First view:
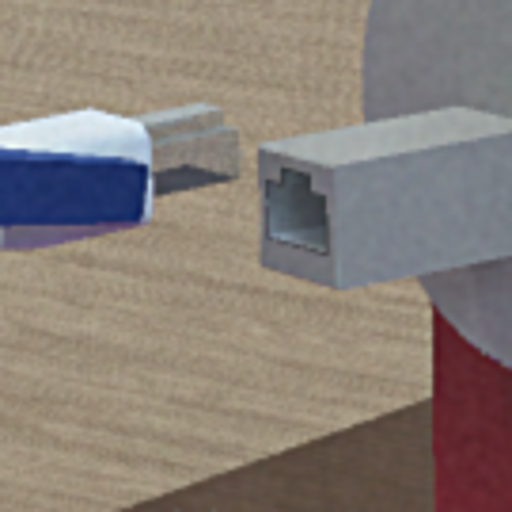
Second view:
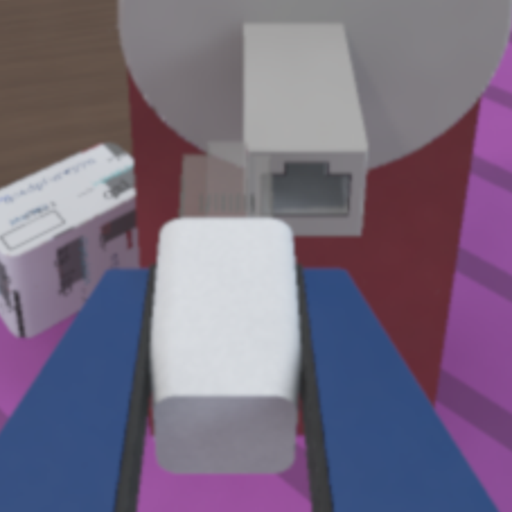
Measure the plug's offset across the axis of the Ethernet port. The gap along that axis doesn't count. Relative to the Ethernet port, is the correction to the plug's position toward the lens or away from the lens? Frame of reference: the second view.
Away from the lens

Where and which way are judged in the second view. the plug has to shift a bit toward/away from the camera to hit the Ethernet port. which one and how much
away, 8.8 mm

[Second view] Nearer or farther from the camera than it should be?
nearer

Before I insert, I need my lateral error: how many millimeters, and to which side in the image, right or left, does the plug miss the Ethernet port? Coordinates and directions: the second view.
10.8 mm, left

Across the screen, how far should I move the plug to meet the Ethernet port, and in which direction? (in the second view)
10.8 mm to the right
